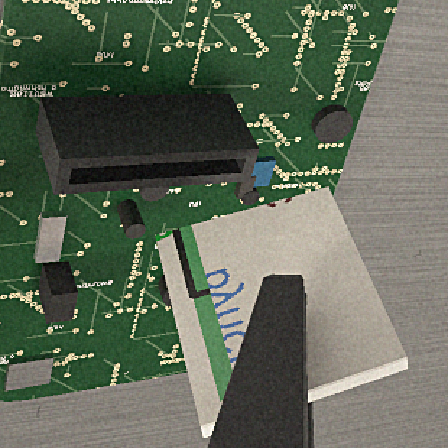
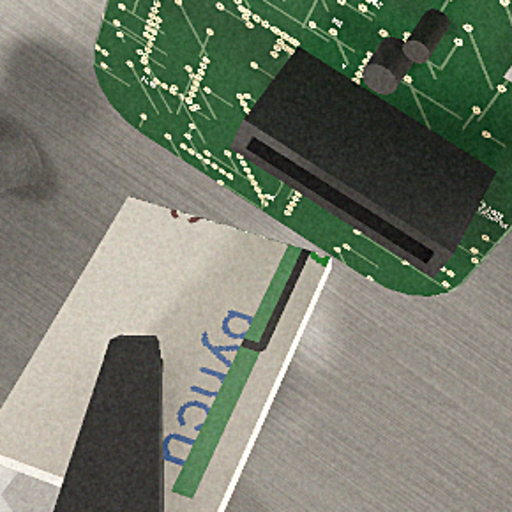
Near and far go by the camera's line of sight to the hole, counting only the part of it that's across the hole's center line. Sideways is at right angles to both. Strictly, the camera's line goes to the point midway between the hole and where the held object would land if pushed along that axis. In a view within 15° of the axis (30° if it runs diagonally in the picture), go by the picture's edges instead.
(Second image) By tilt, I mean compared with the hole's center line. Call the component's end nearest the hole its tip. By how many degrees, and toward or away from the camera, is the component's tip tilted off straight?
2 degrees, toward the camera.
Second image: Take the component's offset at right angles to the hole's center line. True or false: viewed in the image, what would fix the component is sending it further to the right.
True
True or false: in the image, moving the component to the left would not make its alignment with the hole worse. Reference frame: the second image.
False
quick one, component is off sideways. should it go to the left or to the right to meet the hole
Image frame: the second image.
to the right
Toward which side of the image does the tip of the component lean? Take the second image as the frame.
Left
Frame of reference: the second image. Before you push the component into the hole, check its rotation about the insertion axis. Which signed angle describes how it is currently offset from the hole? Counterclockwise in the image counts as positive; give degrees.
+20°
